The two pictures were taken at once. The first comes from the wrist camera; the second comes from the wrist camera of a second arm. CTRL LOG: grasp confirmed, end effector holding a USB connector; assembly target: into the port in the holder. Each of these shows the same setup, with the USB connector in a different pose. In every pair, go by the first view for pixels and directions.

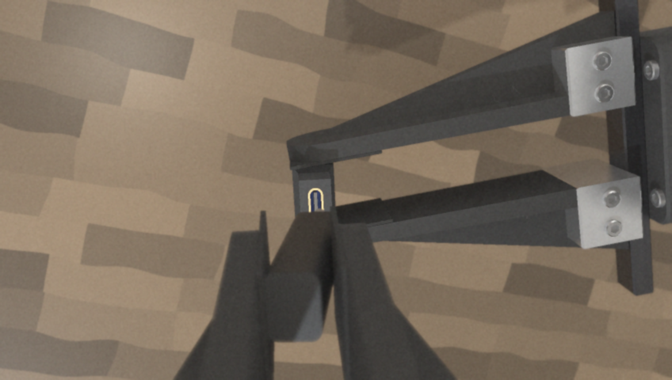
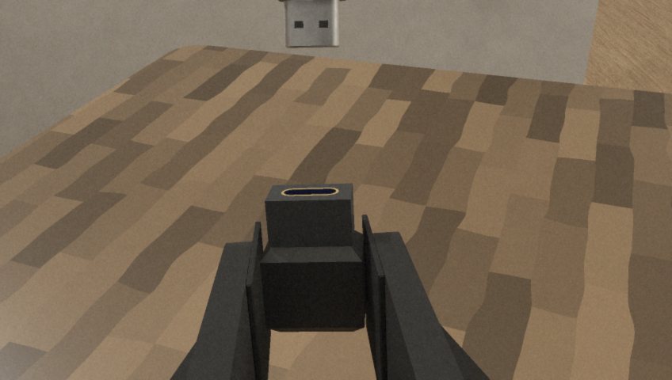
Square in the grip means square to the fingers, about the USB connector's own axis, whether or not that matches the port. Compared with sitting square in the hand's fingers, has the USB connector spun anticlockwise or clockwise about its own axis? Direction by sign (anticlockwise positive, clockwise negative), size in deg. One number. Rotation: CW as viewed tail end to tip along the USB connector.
-0.1
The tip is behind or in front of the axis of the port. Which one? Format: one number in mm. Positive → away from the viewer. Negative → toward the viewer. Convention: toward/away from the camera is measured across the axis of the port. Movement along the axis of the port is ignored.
-1.8

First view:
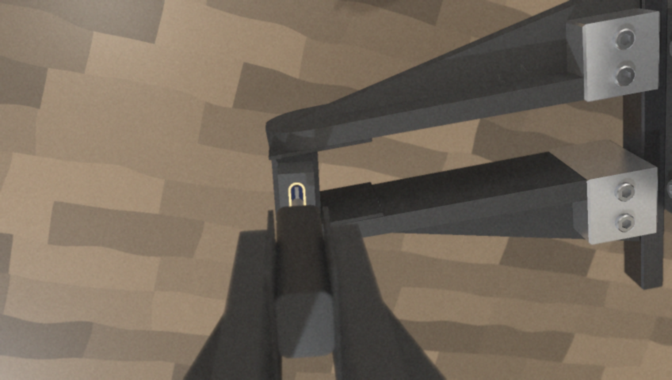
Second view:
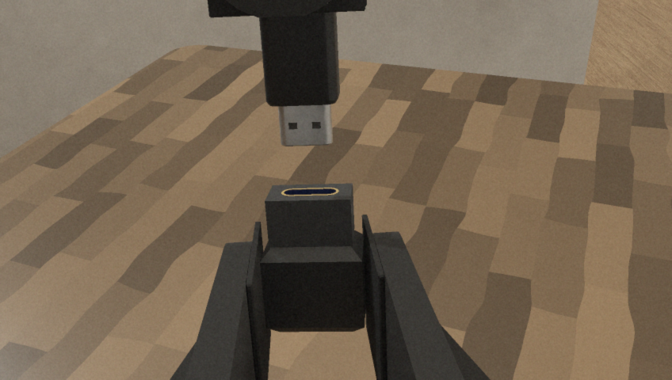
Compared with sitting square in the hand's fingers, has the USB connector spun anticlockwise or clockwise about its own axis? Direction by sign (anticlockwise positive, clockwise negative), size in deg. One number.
0.0
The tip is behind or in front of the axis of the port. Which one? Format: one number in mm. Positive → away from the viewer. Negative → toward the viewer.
0.0
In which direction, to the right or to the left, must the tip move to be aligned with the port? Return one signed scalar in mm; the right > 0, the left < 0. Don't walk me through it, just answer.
0.0

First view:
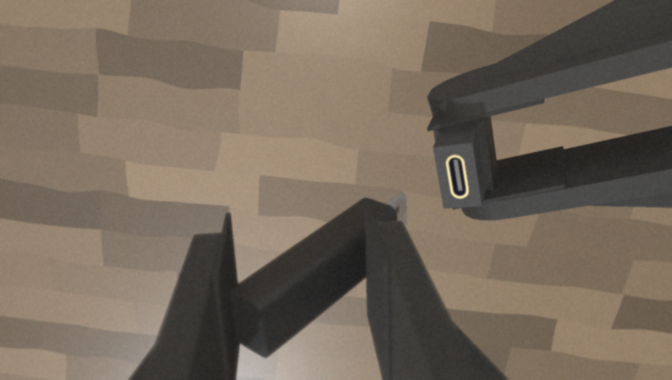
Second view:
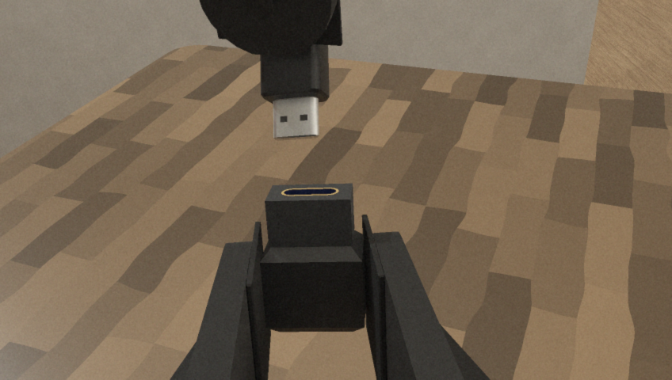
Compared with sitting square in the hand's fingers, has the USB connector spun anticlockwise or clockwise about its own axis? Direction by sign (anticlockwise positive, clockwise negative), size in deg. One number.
+5.0
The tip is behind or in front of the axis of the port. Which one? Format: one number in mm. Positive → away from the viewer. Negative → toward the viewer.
+7.8
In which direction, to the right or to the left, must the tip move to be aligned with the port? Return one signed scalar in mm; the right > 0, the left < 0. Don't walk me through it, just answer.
+7.8
